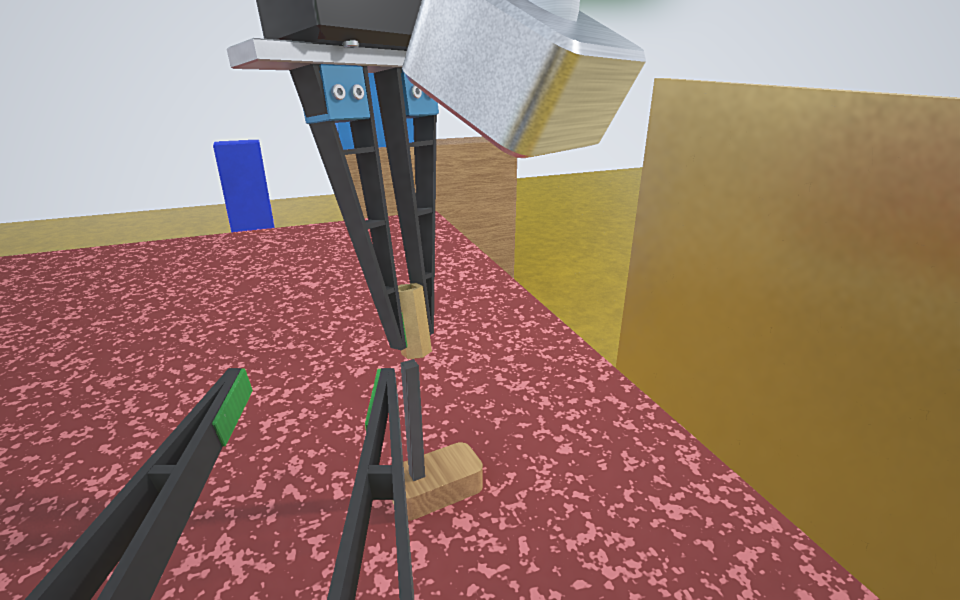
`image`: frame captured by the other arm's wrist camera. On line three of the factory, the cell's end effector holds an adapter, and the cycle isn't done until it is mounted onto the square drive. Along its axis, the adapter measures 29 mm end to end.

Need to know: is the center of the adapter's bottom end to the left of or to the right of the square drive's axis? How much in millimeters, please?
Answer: 3.3 mm right

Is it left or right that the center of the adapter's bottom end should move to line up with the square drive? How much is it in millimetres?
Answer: 3.3 mm left

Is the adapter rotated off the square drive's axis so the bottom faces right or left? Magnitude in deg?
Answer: 5° right

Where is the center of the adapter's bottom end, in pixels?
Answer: [416, 353]

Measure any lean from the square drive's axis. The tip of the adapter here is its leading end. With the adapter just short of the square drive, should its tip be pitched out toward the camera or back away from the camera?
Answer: Back away from the camera

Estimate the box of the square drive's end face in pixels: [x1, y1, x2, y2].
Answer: [400, 358, 419, 369]

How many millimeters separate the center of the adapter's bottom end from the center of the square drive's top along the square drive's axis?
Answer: 7.8 mm

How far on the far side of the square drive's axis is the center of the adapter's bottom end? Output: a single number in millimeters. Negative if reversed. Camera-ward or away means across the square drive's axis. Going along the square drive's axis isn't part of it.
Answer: -4.4

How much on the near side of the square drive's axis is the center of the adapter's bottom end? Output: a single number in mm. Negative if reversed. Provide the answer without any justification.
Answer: 4.4

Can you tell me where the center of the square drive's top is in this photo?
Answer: [409, 364]

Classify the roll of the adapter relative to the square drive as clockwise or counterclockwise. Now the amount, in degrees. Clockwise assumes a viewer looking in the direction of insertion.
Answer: 2° counterclockwise

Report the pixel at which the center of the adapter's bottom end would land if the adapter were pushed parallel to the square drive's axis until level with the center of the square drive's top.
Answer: [417, 369]

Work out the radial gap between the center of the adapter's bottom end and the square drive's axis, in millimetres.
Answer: 5.5
